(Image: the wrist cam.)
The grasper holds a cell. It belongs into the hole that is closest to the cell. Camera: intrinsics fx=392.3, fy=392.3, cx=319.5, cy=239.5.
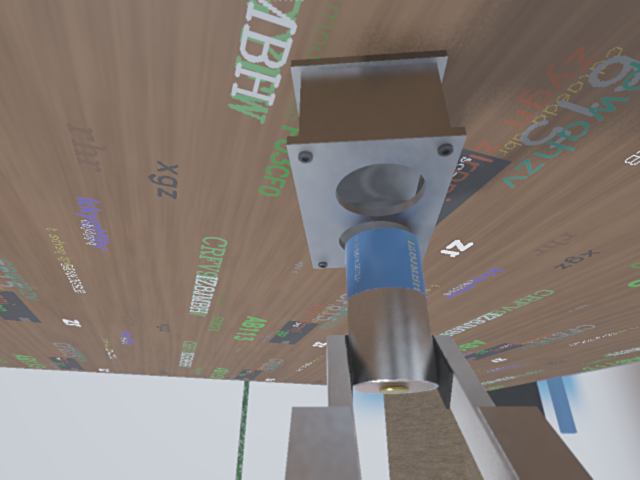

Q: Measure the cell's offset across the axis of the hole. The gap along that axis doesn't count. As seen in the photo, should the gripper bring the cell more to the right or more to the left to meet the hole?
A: It should bring it more to the left.

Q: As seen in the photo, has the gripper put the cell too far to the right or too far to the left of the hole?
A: It has put it too far to the right.
